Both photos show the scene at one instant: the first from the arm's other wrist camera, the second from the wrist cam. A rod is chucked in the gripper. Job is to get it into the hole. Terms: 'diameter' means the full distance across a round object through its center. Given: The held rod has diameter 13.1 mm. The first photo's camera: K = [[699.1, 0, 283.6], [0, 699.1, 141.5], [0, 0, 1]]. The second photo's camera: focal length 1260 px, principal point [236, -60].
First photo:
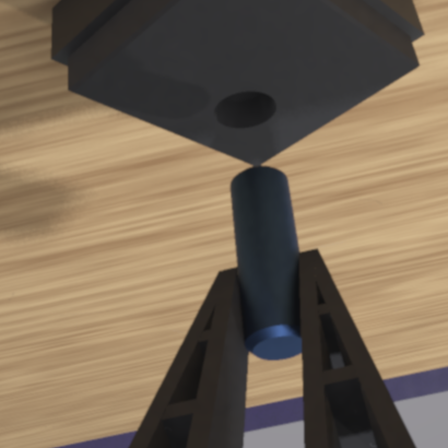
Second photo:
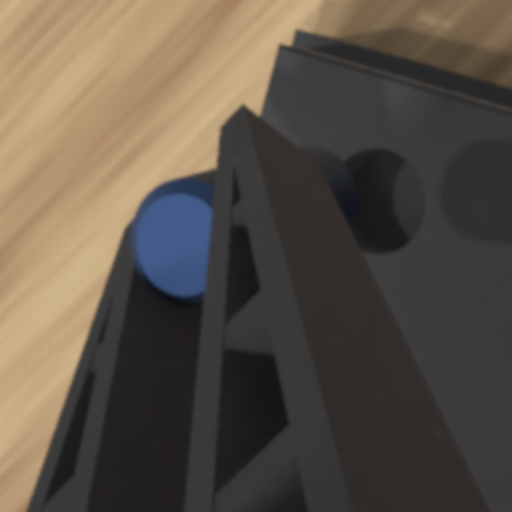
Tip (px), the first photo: [258, 179]
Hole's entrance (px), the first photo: [245, 110]
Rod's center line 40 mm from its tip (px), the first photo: [279, 347]
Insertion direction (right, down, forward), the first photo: [-0.16, -0.83, 0.53]
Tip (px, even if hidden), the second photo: [313, 194]
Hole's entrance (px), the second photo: [376, 200]
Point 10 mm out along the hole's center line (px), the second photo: [347, 201]
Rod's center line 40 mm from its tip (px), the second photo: [182, 244]
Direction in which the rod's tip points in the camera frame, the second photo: [0.39, 0.06, 0.92]
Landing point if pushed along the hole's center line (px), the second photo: [368, 193]
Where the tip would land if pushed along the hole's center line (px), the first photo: [247, 113]
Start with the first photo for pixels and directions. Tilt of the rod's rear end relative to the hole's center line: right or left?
Left
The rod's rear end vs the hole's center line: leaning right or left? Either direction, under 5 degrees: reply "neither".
neither
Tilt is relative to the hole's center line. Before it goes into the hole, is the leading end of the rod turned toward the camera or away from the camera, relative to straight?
away
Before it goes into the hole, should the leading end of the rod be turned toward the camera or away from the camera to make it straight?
toward
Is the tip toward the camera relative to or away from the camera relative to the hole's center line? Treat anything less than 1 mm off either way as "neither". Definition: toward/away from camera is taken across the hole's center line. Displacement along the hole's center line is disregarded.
Away
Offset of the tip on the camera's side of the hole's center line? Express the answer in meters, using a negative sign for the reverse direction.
-0.0015
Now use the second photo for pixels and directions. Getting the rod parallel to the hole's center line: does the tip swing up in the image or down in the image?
Down
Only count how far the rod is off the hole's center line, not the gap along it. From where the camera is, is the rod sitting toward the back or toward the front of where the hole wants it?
back
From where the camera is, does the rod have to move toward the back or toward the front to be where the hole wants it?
front
